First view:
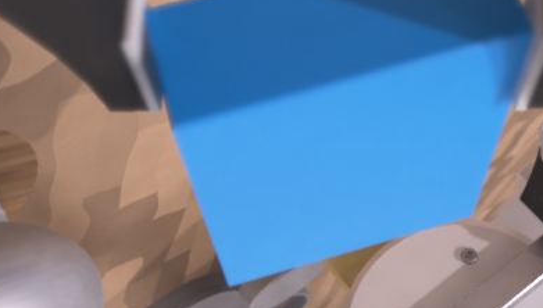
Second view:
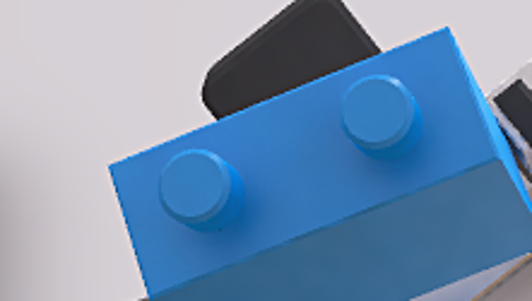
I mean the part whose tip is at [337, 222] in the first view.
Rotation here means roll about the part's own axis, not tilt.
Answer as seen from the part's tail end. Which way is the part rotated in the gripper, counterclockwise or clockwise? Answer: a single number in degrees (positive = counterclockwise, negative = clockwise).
17
